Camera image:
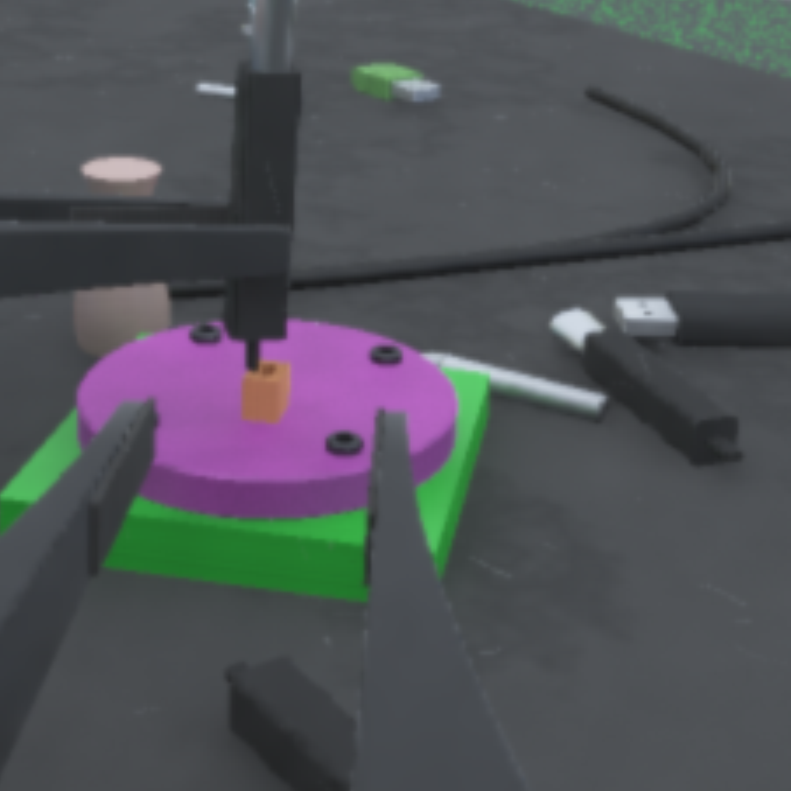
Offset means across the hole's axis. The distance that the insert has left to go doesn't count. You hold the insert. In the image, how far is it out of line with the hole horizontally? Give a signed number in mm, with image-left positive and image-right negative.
+3 mm
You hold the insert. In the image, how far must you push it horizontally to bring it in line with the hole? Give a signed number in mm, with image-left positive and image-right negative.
-3 mm
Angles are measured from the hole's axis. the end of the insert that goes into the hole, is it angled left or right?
left
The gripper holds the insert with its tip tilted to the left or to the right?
The tip is tilted to the left.
